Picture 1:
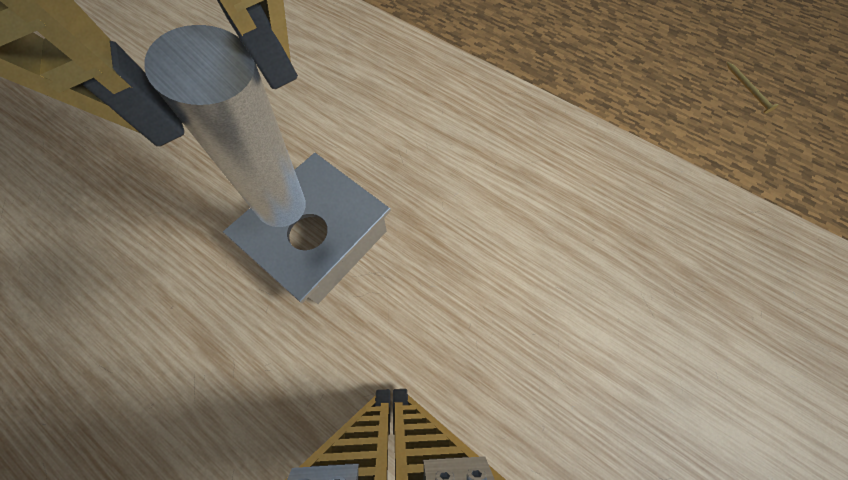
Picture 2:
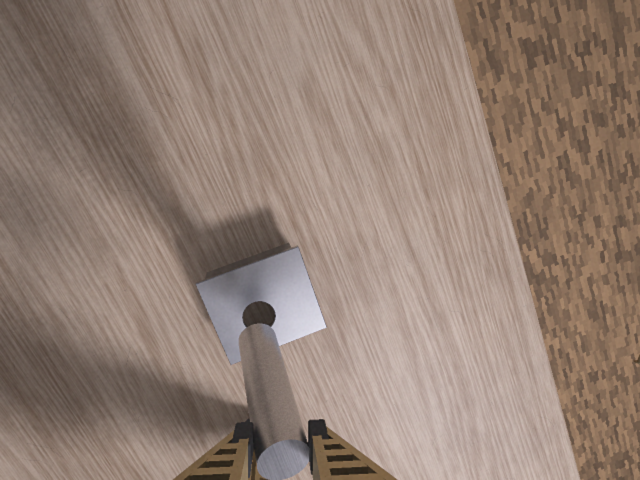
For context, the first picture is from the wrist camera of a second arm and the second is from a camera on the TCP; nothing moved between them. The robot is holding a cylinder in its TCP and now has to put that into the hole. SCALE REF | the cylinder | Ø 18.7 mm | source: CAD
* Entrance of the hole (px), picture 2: (259, 316)
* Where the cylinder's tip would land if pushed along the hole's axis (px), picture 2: (255, 317)
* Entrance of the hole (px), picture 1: (307, 231)
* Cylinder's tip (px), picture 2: (257, 339)
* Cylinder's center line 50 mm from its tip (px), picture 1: (236, 125)
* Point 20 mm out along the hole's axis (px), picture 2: (260, 332)
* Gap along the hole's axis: 28.3 mm
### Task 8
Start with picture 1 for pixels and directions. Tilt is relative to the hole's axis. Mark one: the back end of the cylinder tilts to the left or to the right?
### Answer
right
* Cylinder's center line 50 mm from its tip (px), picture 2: (274, 416)
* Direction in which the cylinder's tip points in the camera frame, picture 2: [-0.27, -0.37, 0.89]
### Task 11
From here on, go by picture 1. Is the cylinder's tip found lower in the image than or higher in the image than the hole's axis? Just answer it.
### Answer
Lower
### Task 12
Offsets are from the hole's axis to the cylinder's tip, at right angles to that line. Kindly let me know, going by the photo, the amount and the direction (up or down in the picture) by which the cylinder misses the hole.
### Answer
Down, 1.1 mm
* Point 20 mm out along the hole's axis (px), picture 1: (292, 211)
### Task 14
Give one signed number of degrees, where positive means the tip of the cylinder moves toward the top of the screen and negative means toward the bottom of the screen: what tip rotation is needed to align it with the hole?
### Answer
-5.7
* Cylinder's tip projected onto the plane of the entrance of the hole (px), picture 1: (303, 233)
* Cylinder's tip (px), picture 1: (280, 204)
